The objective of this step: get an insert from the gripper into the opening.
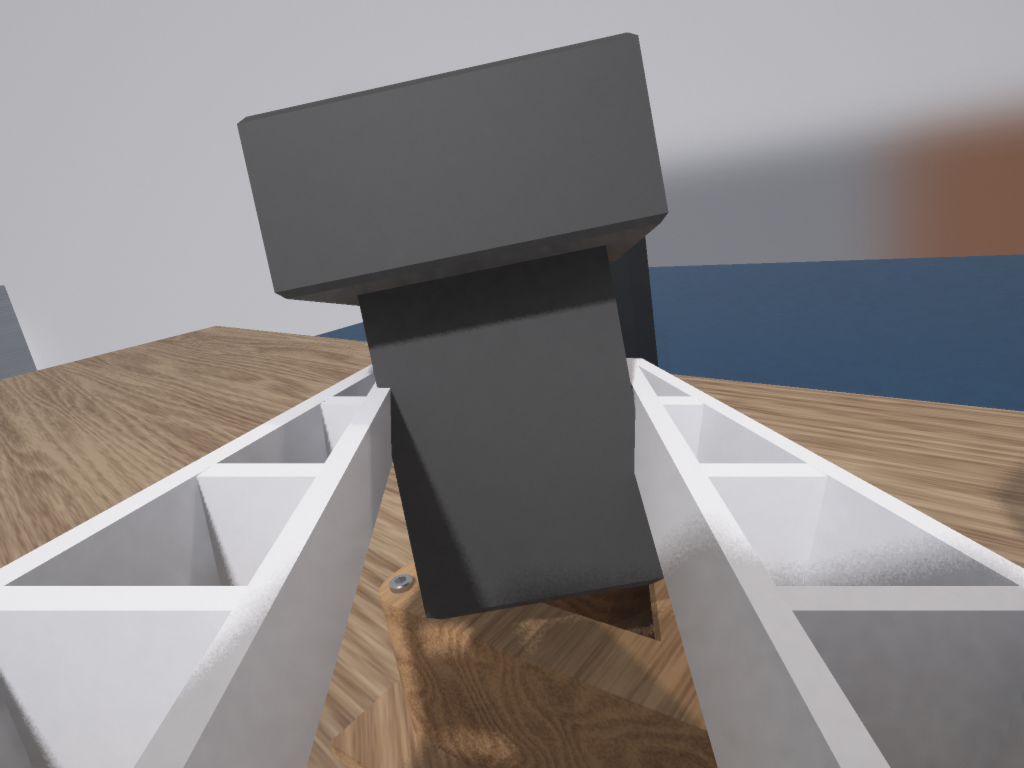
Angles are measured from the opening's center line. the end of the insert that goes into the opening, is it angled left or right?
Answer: right
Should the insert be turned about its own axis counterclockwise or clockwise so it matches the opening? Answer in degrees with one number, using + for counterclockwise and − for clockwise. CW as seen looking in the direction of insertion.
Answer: -37
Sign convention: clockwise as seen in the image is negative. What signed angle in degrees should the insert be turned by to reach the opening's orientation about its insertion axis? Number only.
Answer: -37
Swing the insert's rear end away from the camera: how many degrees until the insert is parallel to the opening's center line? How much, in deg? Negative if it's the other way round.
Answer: -12
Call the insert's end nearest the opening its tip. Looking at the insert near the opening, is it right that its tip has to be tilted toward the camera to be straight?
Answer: No
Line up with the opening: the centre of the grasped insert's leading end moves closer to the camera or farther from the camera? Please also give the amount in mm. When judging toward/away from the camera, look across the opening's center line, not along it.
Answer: 15.8 mm farther
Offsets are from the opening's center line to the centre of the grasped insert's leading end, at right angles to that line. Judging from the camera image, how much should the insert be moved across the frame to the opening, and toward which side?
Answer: 8.1 mm toward the right
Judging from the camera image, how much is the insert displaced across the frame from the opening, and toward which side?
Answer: 8.1 mm toward the left
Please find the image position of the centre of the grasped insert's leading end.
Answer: (545, 577)
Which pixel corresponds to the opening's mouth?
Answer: (588, 570)
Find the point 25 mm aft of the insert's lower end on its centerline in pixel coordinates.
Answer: (518, 438)
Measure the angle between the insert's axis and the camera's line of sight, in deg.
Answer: 68
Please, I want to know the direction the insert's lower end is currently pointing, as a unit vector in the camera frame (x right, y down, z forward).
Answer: [0.19, 0.98, 0.08]
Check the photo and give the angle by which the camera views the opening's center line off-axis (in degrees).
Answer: 57
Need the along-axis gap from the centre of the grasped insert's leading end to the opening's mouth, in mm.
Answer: 10.1
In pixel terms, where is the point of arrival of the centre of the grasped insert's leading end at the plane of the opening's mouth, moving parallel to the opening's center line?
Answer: (553, 626)
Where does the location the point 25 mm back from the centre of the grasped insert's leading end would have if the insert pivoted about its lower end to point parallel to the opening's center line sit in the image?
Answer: (523, 445)
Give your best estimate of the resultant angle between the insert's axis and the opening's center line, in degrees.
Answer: 12
